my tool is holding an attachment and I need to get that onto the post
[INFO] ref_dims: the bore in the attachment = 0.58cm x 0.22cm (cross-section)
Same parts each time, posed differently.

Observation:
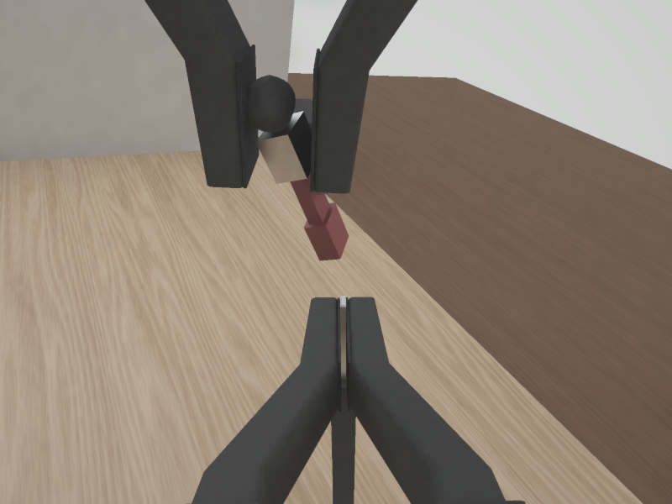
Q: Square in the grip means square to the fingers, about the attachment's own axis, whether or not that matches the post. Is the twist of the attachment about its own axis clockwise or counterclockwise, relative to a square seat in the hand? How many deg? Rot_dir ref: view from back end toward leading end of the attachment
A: Clockwise, 15°

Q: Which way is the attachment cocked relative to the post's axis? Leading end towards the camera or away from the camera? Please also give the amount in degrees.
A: Away, 4°

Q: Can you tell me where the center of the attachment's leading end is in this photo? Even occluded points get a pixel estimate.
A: [334, 248]

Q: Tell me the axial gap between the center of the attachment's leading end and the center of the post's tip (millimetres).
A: 21.4 mm

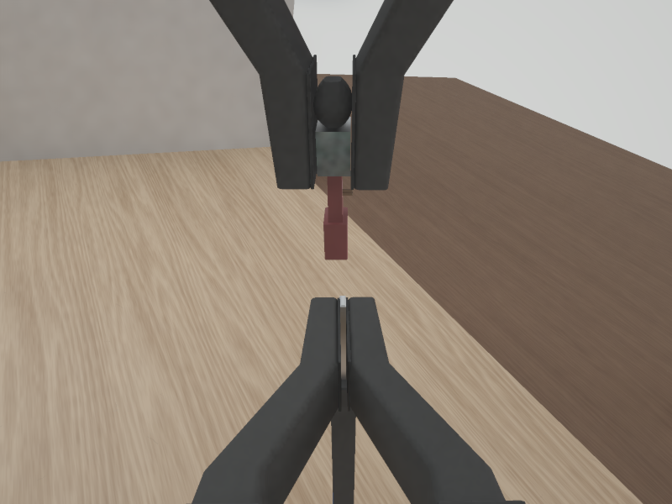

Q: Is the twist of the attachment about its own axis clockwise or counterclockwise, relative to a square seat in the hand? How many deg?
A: 0°

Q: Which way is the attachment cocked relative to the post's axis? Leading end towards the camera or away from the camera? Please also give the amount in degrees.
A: 0°

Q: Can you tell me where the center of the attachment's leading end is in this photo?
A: [336, 250]

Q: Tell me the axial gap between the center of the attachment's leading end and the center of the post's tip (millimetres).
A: 16.9 mm

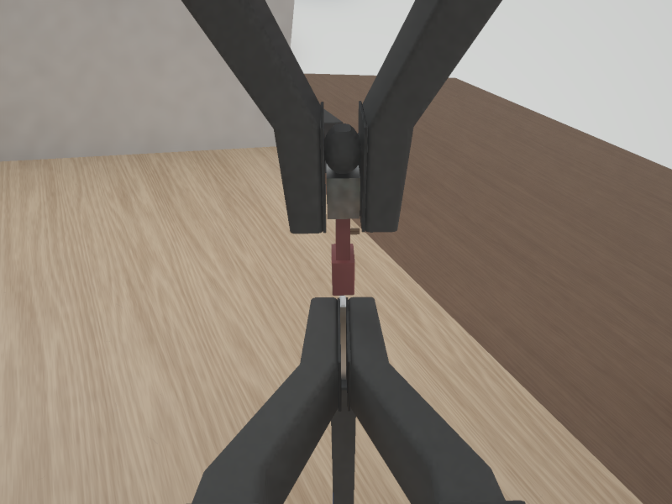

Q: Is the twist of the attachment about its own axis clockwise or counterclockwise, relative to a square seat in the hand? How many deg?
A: 0°

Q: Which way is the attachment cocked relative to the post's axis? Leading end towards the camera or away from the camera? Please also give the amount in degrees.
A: 0°

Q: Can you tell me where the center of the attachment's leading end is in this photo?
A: [342, 285]

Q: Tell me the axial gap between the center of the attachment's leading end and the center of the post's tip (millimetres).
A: 5.9 mm

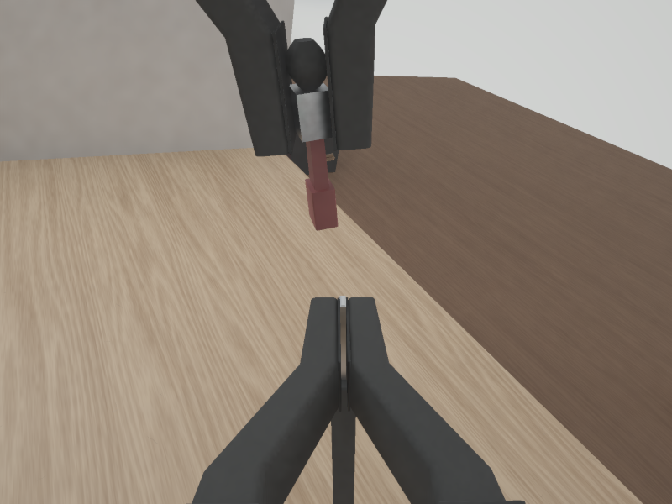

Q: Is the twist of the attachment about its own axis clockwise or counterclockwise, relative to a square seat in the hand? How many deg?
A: Counterclockwise, 14°

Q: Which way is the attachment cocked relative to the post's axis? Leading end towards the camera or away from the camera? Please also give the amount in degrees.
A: Towards, 1°

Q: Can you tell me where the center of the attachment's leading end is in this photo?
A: [323, 221]

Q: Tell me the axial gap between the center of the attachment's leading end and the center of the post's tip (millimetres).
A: 25.0 mm

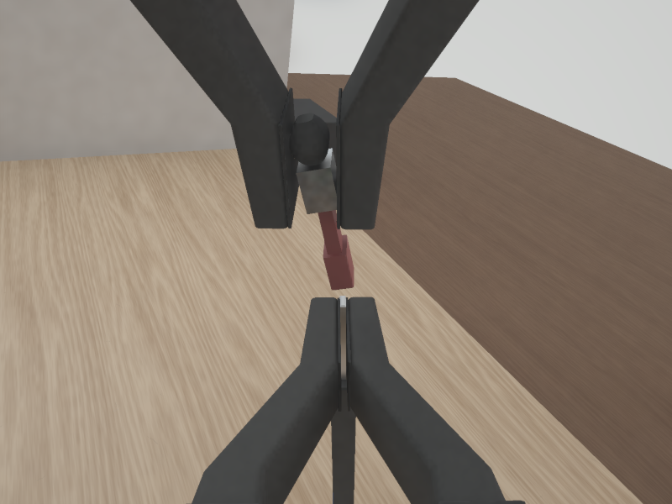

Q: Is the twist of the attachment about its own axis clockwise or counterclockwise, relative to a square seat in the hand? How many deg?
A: 0°

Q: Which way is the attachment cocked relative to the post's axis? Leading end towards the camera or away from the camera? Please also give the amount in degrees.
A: Away, 1°

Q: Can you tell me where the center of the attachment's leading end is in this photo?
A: [343, 278]

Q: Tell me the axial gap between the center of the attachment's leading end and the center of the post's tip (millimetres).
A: 10.2 mm

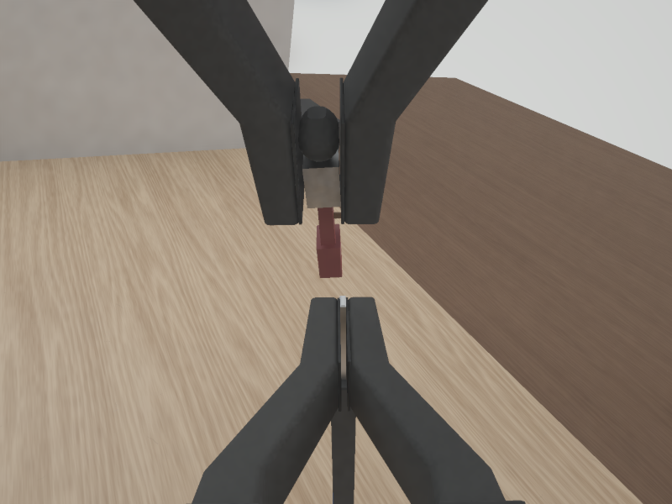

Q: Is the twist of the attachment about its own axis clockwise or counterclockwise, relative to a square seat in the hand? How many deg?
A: 0°

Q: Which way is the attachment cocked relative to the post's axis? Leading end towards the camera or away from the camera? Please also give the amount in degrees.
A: Away, 10°

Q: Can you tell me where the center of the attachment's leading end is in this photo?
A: [330, 266]

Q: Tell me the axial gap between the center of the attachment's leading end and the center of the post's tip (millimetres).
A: 12.8 mm

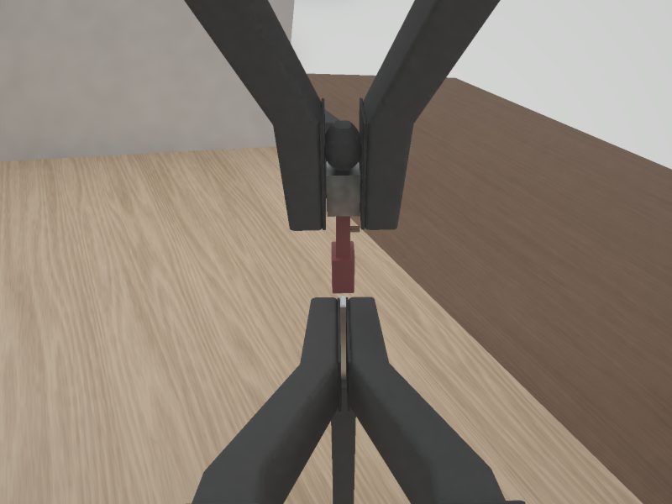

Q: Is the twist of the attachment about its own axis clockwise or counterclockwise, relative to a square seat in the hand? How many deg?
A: 0°

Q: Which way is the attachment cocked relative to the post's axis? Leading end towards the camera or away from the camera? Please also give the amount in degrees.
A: 0°

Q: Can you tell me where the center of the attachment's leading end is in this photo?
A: [342, 283]

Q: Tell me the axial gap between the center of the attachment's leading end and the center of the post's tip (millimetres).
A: 6.7 mm
